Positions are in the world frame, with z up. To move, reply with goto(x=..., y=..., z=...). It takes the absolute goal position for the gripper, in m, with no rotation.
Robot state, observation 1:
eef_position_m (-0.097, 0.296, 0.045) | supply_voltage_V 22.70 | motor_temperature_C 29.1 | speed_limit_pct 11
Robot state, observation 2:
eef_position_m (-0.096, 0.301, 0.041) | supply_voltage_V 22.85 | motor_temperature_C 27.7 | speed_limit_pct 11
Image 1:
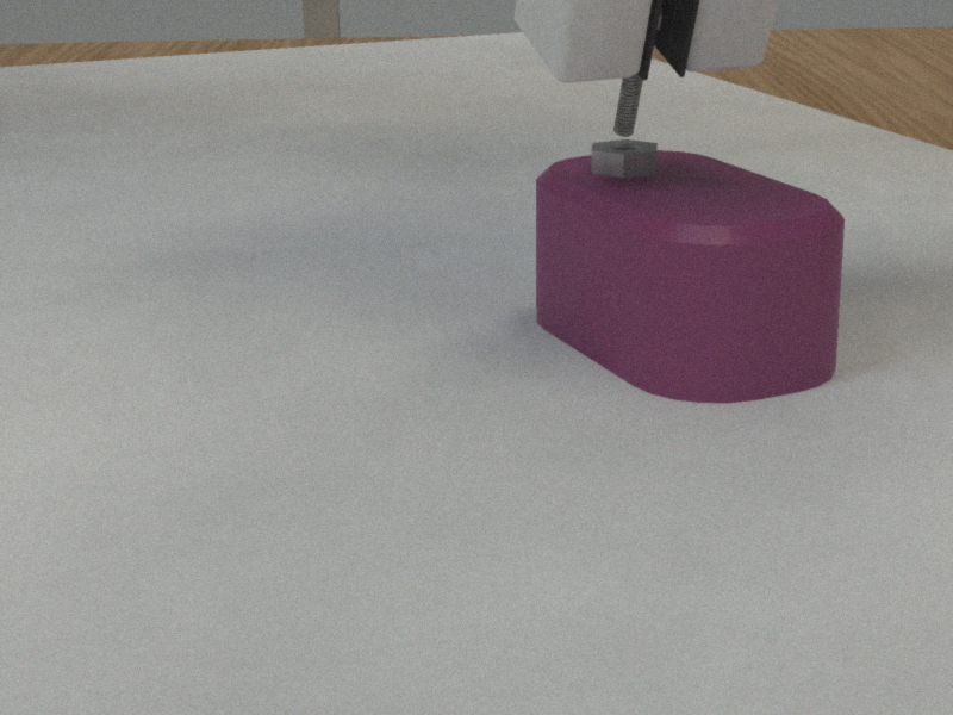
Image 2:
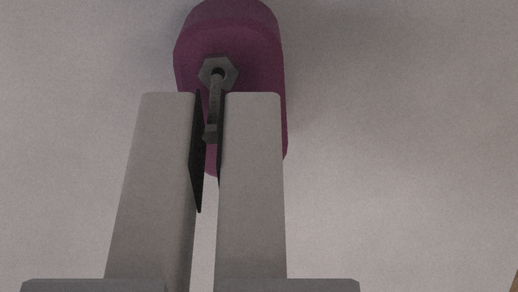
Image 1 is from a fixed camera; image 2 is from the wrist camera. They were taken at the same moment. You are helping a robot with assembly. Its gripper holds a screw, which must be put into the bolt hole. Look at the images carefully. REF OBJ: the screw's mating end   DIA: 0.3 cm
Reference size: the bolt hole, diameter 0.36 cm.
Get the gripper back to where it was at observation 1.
goto(x=-0.097, y=0.296, z=0.045)

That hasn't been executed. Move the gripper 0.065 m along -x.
goto(x=-0.161, y=0.301, z=0.041)
